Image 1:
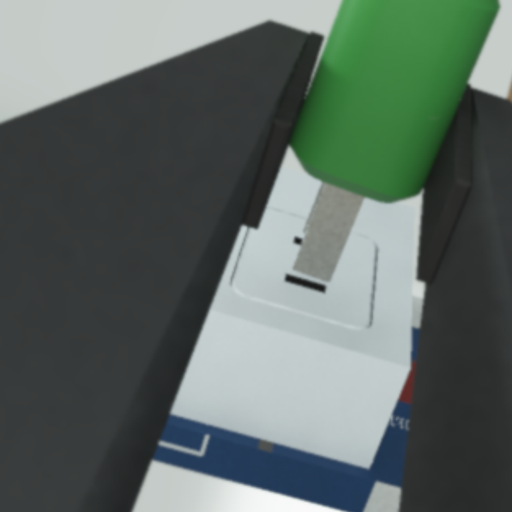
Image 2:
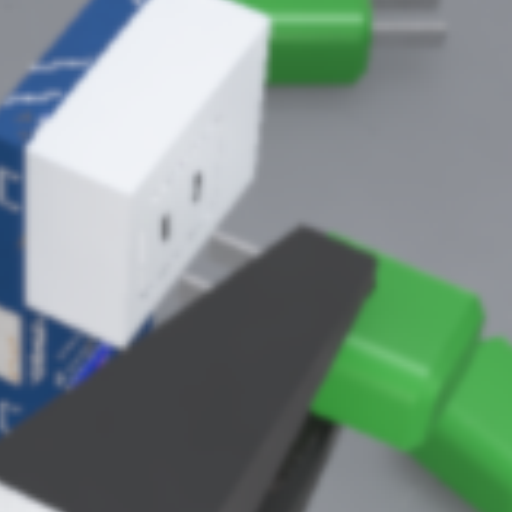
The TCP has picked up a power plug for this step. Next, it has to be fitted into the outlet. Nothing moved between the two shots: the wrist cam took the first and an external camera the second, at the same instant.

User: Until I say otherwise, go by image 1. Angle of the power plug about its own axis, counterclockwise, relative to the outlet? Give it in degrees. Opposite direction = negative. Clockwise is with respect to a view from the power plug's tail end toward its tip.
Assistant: -2

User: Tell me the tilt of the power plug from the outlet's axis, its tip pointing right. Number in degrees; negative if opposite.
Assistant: -2

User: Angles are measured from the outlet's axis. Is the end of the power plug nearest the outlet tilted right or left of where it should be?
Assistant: left

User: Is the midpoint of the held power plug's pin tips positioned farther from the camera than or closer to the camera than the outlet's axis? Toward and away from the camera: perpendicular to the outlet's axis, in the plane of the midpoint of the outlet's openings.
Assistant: closer

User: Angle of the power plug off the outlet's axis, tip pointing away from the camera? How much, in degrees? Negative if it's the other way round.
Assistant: -3
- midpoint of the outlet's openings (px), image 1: [309, 263]
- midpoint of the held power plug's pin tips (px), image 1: [315, 256]
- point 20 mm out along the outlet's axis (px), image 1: [342, 167]
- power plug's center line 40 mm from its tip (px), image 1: [403, 35]
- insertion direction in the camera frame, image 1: [-0.32, 0.87, 0.39]
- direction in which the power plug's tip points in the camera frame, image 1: [-0.36, 0.87, 0.34]
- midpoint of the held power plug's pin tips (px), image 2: [193, 264]
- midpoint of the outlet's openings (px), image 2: [181, 207]
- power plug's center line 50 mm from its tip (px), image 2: [434, 370]
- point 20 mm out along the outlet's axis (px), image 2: [273, 247]
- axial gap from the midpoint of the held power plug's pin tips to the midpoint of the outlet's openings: 9.2 mm
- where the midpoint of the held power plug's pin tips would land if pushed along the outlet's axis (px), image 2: [150, 245]
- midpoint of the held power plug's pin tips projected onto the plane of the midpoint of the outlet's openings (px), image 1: [299, 301]
